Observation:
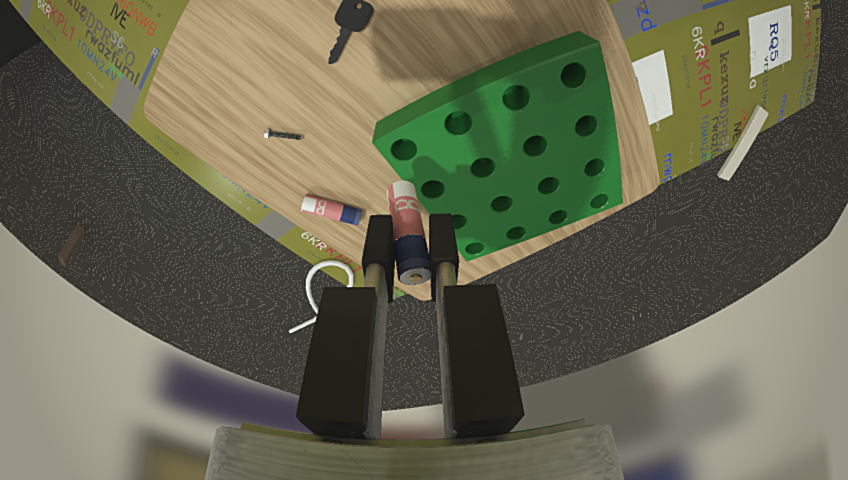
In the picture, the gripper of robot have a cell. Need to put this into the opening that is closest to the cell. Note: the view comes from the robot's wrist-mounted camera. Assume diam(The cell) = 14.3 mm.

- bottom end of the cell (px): (401, 190)
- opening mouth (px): (404, 150)
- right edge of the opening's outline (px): (417, 151)
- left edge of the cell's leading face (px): (387, 191)
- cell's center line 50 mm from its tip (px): (415, 276)
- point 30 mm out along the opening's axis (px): (402, 180)
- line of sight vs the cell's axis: 44 deg
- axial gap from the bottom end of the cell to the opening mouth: 43.2 mm
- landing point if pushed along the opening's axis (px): (403, 145)
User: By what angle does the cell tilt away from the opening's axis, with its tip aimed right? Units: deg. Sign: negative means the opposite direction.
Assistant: -8
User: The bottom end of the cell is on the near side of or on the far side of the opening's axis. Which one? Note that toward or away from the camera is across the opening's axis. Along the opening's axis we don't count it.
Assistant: near side
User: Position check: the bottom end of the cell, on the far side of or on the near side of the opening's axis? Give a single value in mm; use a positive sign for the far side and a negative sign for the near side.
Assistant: -3.9
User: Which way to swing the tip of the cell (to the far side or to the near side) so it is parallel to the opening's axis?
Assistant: far side
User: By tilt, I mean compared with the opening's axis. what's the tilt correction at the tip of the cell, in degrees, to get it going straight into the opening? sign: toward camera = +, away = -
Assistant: -3°
